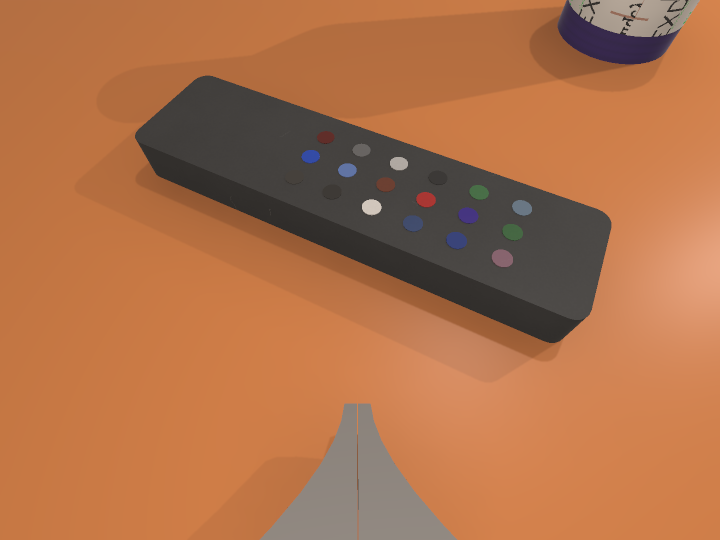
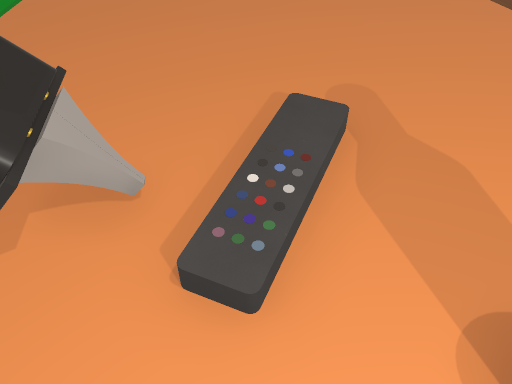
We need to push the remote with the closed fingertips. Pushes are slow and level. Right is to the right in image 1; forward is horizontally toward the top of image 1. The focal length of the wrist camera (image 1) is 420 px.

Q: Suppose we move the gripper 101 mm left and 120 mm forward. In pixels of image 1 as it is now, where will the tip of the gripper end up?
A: [123, 131]

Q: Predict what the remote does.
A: It slides along with almost no turn.

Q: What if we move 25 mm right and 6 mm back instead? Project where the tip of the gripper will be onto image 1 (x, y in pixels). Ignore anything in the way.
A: [447, 443]

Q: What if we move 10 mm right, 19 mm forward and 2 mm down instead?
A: [389, 358]

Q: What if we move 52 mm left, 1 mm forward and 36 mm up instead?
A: [115, 383]

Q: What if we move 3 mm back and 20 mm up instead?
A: [357, 417]

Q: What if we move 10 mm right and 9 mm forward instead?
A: [390, 390]

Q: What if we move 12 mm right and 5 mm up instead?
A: [400, 417]
